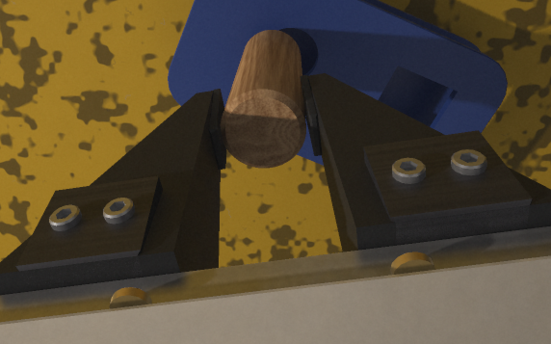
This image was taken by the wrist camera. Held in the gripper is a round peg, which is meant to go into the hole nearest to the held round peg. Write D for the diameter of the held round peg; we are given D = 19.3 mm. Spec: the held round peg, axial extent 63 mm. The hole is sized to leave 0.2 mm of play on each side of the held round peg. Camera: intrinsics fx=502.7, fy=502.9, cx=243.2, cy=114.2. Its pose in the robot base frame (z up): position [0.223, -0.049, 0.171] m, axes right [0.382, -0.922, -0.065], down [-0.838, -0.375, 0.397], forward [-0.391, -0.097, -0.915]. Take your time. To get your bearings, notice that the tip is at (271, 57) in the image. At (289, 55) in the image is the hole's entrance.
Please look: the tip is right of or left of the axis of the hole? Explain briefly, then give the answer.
Tip at (271, 57), hole at (289, 55)
Gap along the axis ≈ 4.4 mm
Pushed straight in, it lands at (272, 53)
Its miss has a component of 17.5 px left
Scale that way ≈ 2.91 px/mm
Offset = 17.5 / 2.91 = 6.0 mm
Final answer: left

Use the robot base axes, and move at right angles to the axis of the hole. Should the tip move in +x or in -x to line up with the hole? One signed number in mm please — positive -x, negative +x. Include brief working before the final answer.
Move right ≈ 6.0 mm, along [0.42, -0.91, 0.00]
Move away from the camera ≈ 0.9 mm, along [-0.91, -0.42, 0.00]
x: 6.0 × 0.42 + 0.9 × -0.91 = 1.7 mm
Final answer: -1.7

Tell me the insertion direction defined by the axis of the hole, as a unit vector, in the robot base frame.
[0.00, 0.00, -1.00]

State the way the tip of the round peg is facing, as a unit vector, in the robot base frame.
[-0.02, -0.03, -1.00]

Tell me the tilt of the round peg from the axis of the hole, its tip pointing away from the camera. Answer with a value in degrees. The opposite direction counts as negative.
2

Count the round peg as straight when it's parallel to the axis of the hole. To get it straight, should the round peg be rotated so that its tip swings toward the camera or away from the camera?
Toward the camera

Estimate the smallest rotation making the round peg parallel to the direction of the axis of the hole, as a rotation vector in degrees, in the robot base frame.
[2, -1, 0]

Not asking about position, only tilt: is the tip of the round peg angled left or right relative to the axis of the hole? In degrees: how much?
1 degree right

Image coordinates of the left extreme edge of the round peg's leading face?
(247, 57)

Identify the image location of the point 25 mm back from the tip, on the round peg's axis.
(269, 80)

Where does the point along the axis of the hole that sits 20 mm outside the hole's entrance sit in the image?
(290, 74)

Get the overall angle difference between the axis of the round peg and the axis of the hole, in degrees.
2
